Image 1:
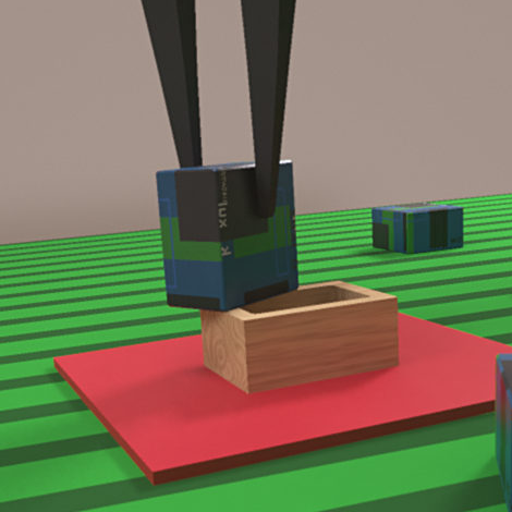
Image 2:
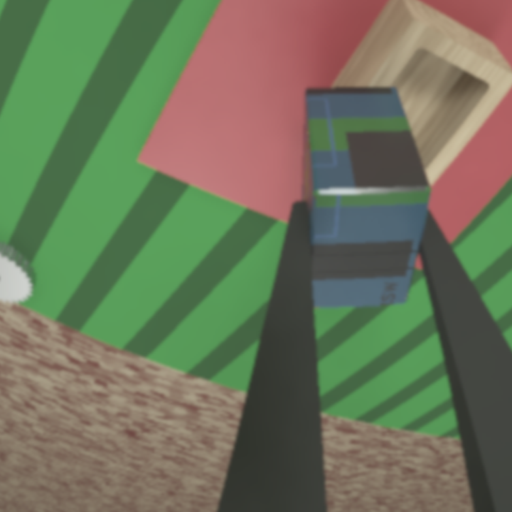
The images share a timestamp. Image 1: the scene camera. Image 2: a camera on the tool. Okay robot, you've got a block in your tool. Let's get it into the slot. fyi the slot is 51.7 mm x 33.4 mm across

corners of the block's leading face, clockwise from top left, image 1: [168, 306], [242, 285], [298, 289], [225, 312]
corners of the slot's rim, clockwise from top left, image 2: [419, 45], [492, 85], [410, 187], [338, 157]
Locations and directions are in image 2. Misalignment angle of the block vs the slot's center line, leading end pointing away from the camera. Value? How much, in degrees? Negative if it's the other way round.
0
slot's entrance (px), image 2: [415, 122]
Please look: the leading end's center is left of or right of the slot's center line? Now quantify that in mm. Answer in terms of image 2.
left, 26 mm
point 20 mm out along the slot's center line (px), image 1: [293, 249]
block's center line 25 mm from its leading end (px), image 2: [354, 190]
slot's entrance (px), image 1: [295, 298]
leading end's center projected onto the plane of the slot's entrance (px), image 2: [346, 144]
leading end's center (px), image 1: [234, 297]
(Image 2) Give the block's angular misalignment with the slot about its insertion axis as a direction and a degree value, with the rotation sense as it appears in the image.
anticlockwise 29 deg
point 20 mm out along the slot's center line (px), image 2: [427, 156]
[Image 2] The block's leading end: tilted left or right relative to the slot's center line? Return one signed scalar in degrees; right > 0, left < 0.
0
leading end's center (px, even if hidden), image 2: [346, 145]
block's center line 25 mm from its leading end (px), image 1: [230, 237]
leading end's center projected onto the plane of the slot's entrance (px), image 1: [234, 298]
